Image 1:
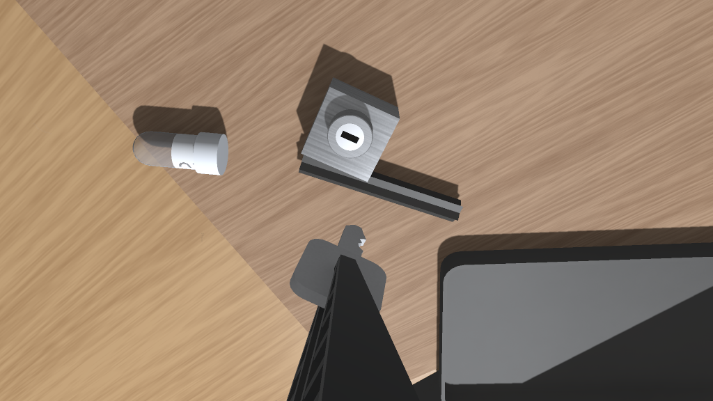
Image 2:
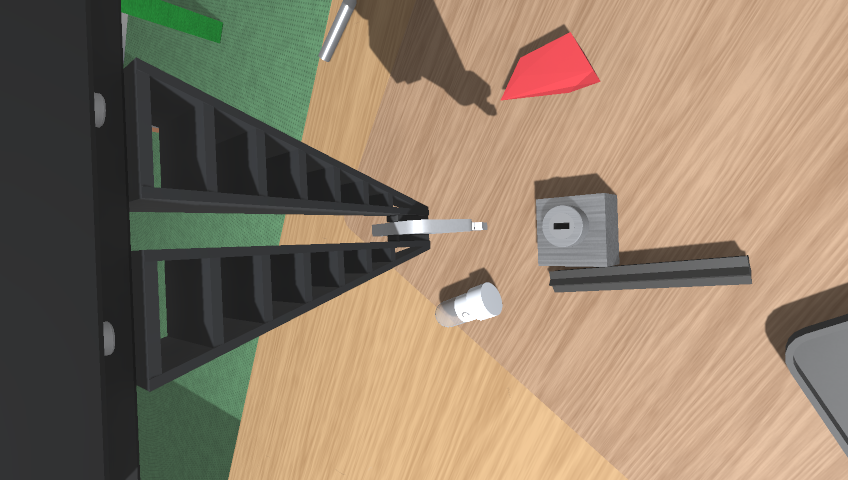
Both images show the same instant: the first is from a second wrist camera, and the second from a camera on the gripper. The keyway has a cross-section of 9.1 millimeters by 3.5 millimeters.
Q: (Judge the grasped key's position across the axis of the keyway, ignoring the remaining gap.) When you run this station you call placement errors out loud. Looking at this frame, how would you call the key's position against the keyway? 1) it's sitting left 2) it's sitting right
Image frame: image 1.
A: 2
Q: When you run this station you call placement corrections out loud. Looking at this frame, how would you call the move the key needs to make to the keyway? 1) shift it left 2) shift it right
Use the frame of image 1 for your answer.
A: 1
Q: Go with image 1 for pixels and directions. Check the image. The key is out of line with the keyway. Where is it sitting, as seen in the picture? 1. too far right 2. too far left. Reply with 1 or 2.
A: 1
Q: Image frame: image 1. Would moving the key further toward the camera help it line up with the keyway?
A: Yes
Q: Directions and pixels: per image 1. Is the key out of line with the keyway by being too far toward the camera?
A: No
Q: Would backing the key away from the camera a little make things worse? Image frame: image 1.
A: Yes
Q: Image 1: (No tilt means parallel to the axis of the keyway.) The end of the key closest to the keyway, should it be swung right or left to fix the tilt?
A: It should be swung left.
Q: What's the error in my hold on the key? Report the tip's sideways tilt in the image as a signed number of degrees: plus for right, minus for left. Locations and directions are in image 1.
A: 7°
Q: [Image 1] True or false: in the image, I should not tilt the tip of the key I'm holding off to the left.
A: False
